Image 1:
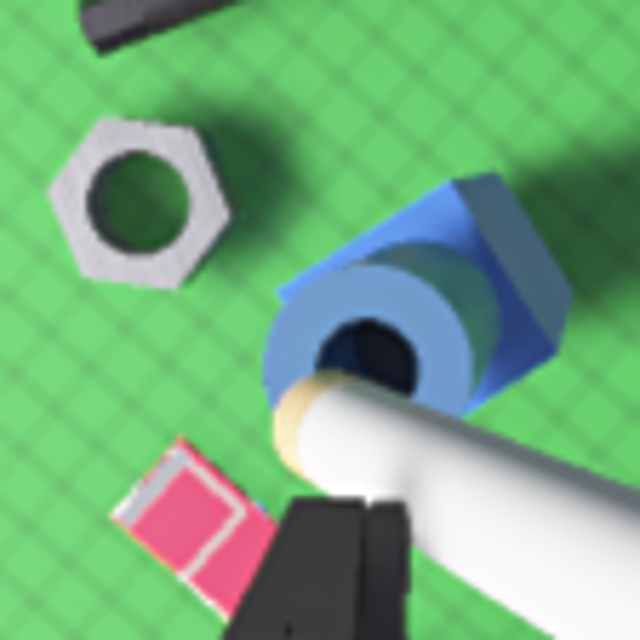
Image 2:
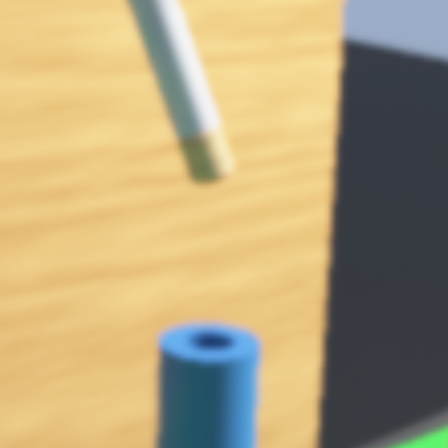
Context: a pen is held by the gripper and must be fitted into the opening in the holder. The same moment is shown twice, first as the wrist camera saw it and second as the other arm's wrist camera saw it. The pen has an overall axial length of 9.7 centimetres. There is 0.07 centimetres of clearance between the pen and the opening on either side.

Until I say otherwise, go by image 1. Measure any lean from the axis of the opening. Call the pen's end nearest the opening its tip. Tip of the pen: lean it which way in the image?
Right

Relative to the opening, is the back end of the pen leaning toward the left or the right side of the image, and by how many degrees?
Toward the right side, 21 degrees
